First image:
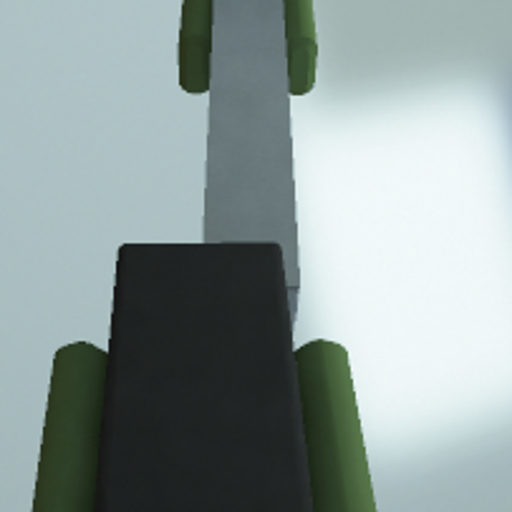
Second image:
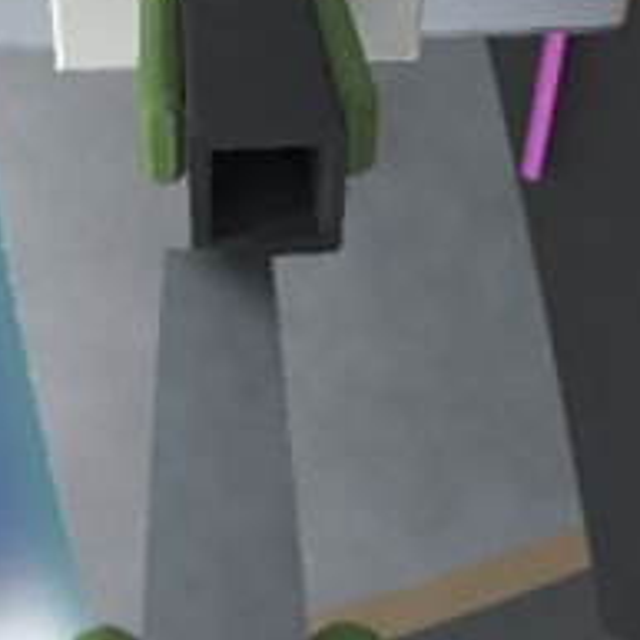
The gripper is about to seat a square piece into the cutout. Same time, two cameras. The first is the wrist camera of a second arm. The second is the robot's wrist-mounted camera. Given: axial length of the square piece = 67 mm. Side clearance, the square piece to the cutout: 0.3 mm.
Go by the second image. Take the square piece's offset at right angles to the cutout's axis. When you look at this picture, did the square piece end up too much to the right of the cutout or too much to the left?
left
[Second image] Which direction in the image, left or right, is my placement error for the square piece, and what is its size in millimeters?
Left, 5.7 mm
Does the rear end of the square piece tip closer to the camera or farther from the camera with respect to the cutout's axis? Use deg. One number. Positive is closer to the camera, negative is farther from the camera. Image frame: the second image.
9.1
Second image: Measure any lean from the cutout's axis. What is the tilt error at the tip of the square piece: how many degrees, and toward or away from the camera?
9.1° away from the camera
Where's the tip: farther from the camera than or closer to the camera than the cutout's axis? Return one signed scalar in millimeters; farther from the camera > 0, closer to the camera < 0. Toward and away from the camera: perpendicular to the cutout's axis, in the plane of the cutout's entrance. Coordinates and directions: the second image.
7.2
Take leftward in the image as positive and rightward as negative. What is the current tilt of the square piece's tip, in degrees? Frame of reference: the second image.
-1.8°
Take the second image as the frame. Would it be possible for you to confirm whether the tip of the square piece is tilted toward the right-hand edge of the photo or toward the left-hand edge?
It is tilted toward the right-hand edge.
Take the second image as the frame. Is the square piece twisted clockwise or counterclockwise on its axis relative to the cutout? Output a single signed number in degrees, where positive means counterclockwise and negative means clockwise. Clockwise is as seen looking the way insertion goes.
0.0
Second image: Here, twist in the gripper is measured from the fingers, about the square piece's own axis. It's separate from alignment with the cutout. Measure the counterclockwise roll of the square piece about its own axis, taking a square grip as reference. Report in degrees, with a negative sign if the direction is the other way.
0.0
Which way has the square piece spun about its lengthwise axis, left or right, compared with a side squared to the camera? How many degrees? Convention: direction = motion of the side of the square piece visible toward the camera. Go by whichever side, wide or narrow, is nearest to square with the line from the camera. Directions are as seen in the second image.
0.0°
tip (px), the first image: [249, 314]
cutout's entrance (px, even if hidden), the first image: [200, 297]
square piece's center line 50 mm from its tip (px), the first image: [247, 27]
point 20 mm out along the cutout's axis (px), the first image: [199, 170]
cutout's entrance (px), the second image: [268, 196]
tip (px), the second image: [218, 291]
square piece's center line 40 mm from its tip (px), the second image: [224, 614]
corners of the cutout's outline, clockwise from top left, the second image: [211, 152], [326, 148], [321, 237], [212, 242]
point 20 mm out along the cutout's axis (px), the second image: [290, 345]
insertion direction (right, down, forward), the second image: [-0.09, -0.50, 0.86]
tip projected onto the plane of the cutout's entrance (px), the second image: [216, 260]
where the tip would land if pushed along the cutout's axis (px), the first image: [251, 346]
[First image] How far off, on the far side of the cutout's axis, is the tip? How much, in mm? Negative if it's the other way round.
7.9
